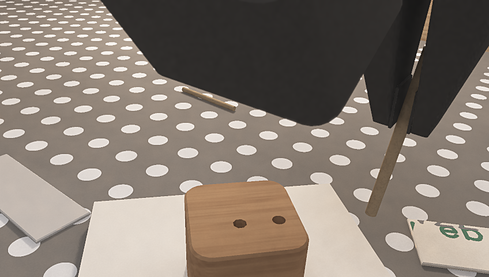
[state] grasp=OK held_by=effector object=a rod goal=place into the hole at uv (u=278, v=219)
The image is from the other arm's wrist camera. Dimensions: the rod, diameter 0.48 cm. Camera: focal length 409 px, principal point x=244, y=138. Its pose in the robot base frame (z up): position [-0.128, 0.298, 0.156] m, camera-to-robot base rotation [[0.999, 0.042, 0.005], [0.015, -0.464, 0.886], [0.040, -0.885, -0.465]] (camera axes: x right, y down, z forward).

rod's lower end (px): x=370, y=213
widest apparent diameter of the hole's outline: 14 px
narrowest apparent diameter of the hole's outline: 8 px
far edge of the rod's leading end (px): x=370, y=210
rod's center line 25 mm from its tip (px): x=389, y=161
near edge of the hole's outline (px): x=277, y=224
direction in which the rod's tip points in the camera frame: [-0.15, 0.88, 0.45]

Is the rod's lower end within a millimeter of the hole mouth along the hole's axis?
yes
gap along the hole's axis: 0 mm
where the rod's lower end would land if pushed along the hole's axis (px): x=370, y=214
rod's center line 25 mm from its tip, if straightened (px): x=382, y=161

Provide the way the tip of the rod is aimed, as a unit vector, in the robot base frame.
[-0.11, -0.01, -0.99]

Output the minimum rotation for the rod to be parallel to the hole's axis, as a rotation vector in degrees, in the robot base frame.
[1, -6, 0]

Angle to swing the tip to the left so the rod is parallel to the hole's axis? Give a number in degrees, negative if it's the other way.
-6

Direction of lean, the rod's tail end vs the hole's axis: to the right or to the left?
right

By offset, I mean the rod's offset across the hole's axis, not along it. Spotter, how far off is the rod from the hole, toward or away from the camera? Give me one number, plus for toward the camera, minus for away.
-16 mm

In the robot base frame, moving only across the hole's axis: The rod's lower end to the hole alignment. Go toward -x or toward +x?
-x

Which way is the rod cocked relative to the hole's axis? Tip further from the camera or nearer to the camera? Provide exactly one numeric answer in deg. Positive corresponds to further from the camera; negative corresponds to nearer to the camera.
-2

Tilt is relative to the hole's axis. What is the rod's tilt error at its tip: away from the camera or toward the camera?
The tip is off by 2° toward the camera.
